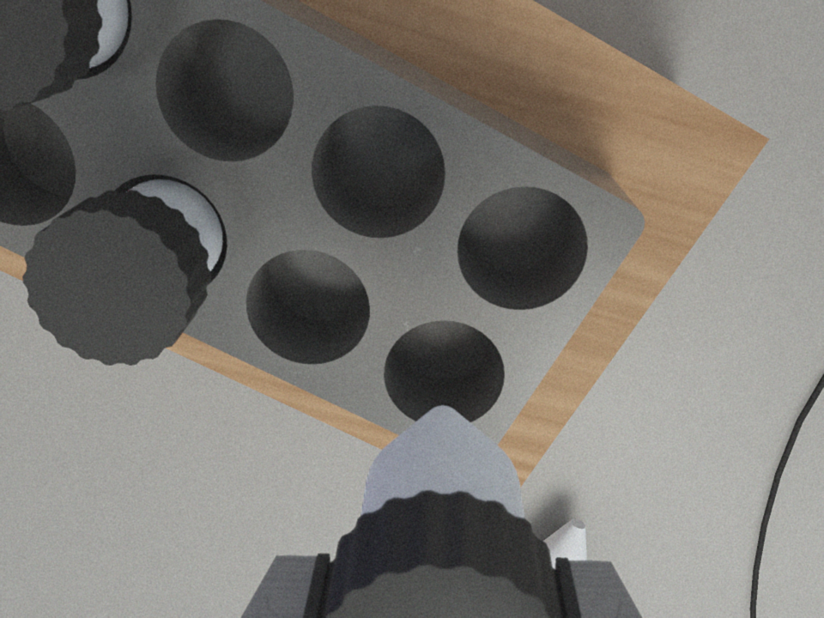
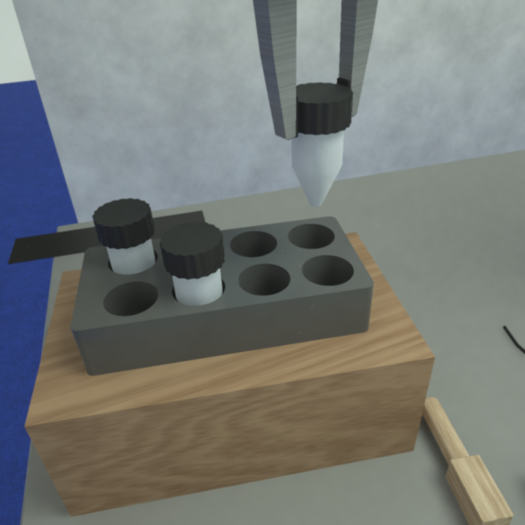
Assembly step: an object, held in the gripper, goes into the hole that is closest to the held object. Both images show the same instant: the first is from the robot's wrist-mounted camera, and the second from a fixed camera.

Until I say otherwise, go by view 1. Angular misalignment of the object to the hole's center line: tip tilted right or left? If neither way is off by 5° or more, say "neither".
neither
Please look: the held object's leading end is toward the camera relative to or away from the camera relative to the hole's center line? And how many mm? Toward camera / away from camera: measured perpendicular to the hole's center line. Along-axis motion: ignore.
toward, 10.1 mm
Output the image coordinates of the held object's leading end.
x=442, y=420
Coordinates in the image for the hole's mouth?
x=444, y=375
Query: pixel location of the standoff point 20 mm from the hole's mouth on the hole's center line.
x=443, y=420
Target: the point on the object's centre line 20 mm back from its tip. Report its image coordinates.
x=442, y=484
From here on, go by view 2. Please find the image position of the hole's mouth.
x=327, y=269
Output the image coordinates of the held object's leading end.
x=315, y=203
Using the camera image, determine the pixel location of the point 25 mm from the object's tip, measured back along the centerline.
x=316, y=158
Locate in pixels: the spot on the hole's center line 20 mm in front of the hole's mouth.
x=329, y=238
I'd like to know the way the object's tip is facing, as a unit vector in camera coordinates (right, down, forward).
[0.04, 0.81, 0.58]
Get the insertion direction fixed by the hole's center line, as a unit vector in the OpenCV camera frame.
[0.04, 0.81, 0.58]
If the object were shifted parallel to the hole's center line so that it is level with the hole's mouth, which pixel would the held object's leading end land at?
x=314, y=261
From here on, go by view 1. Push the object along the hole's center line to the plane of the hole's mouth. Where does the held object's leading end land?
x=443, y=336
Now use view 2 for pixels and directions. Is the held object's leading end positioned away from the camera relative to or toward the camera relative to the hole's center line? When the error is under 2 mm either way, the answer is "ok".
away
